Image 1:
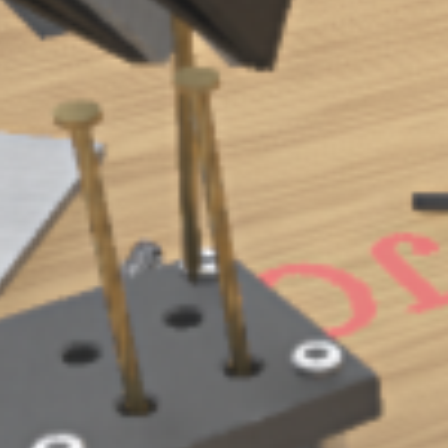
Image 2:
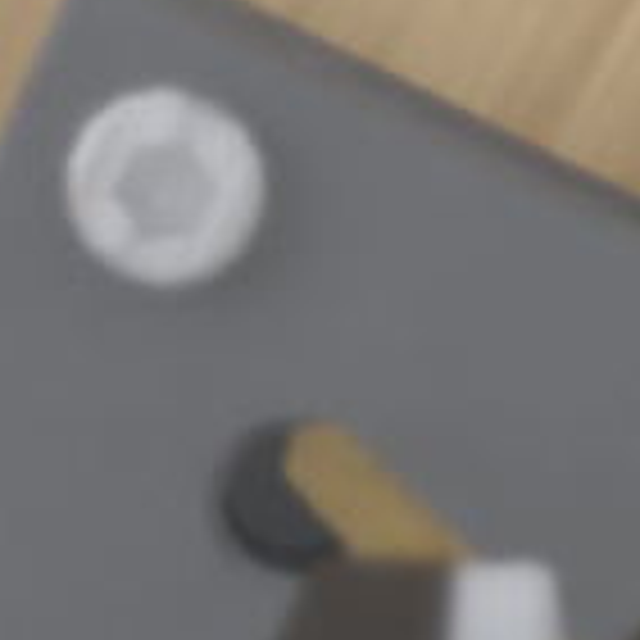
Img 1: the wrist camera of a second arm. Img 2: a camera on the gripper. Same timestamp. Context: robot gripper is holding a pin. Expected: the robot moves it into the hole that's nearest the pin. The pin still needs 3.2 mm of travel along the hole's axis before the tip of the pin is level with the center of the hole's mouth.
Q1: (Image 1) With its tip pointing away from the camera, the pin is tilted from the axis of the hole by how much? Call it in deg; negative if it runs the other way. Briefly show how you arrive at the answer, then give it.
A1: If it were straight, the pin would be seen about 61° from end-on
It's seen about 48° from end-on
Its tail end leans 61 - 48 = 13° closer to the camera, so its tip points farther from the camera
=> 13
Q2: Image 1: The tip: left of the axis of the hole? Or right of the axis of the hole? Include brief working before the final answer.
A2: Tip at (193, 284), hole at (184, 316)
Gap along the axis ≈ 3.2 mm
Pushed straight in, it lands at (196, 306)
Its miss has a component of 14.1 px right
Scale that way ≈ 7.84 px/mm
Offset = 14.1 / 7.84 = 1.8 mm
=> right
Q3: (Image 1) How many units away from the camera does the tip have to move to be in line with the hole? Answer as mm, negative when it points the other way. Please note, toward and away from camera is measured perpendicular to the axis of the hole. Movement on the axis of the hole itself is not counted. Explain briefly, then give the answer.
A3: Tip at (193, 284), hole at (184, 316)
Gap along the axis ≈ 3.2 mm
Pushed straight in, it lands at (196, 306)
Its miss has a component of 8.5 px farther from the camera
Scale that way ≈ 3.98 px/mm
Offset = 8.5 / 3.98 = 2.1 mm
=> -2.1
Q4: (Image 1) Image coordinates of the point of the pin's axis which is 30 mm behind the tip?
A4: (184, 87)
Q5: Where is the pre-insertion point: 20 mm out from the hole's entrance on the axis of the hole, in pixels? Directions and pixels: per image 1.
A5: (158, 170)
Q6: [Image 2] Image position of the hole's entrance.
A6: (297, 506)
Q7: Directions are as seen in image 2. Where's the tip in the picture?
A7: (297, 434)
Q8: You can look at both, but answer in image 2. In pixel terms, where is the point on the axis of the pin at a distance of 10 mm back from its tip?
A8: (374, 514)
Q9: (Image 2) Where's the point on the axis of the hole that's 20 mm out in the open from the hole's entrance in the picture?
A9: (303, 606)
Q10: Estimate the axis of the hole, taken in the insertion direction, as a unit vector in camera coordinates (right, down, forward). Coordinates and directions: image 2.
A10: [-0.13, -0.21, 0.97]
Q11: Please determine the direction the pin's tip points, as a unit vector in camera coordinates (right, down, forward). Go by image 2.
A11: [-0.35, -0.32, 0.88]
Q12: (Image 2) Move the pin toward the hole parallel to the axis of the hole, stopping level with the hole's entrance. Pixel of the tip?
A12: (296, 422)
